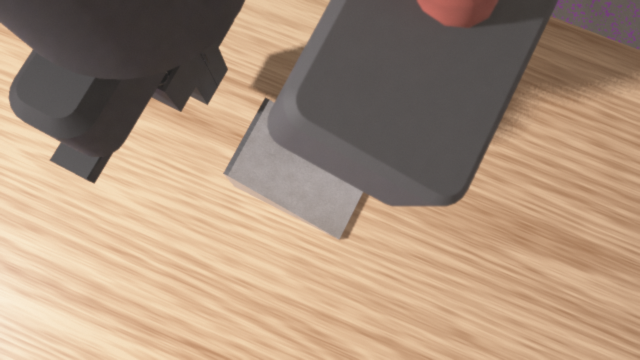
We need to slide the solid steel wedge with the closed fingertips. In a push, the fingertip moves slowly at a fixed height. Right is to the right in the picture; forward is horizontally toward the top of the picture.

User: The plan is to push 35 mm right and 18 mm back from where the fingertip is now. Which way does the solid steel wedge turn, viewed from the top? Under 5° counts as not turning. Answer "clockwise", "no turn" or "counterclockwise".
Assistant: clockwise
